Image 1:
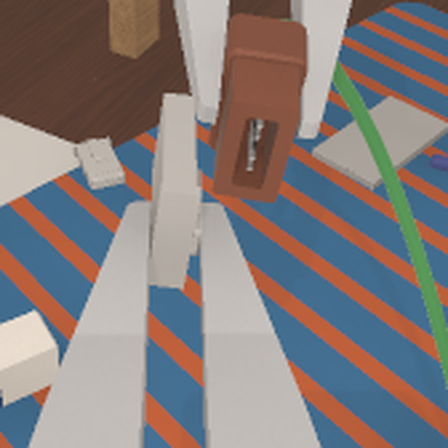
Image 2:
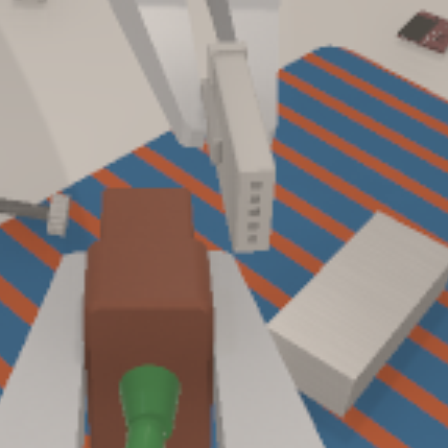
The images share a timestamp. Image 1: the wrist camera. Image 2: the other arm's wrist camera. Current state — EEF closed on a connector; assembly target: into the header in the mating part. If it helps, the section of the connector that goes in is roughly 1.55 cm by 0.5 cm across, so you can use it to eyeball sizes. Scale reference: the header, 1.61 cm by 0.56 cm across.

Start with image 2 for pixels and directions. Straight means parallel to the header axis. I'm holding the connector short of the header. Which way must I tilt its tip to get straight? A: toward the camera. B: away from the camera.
A
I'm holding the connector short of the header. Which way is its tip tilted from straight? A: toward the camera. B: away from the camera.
B
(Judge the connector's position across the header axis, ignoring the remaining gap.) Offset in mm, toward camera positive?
3.4 mm
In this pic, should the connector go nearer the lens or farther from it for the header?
Farther
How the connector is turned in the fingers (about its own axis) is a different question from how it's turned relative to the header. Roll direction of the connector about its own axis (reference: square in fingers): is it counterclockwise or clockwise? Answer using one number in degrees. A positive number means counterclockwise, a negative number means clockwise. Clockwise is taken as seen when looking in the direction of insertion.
-8
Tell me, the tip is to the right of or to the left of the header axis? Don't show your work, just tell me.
right
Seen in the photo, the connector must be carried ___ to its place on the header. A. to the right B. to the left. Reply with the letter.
B
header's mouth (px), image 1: [254, 154]
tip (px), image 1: [173, 133]
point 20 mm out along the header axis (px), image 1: [251, 244]
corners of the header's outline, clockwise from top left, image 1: [246, 117], [280, 122], [261, 189], [230, 184]
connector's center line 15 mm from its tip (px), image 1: [172, 188]
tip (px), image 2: [254, 212]
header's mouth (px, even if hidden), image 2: [147, 255]
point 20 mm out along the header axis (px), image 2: [146, 172]
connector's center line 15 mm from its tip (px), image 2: [237, 139]
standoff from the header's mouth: 3.0 mm
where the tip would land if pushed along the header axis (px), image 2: [256, 226]
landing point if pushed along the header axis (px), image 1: [174, 121]
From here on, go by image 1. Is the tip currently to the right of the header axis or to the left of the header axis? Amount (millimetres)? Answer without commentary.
left, 13.8 mm
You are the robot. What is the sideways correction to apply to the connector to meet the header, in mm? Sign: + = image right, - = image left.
+13.8 mm
